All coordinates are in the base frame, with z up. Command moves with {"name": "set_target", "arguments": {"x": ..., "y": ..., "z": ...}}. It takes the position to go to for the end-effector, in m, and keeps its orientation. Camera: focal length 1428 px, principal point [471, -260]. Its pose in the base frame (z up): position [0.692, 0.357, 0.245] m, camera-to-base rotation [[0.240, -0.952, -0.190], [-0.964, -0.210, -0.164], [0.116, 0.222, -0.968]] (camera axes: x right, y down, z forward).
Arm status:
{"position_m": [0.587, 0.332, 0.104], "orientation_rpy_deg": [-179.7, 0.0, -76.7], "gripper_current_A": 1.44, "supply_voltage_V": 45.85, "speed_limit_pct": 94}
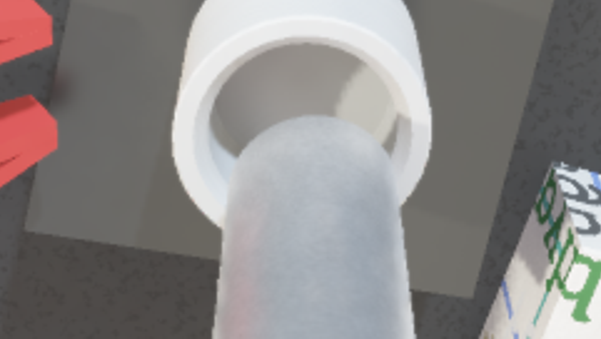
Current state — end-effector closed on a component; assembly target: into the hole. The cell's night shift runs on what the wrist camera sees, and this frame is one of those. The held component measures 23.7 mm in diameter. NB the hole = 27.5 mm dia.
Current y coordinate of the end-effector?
0.332 m

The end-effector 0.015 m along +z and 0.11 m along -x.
{"name": "set_target", "arguments": {"x": 0.477, "y": 0.332, "z": 0.119}}
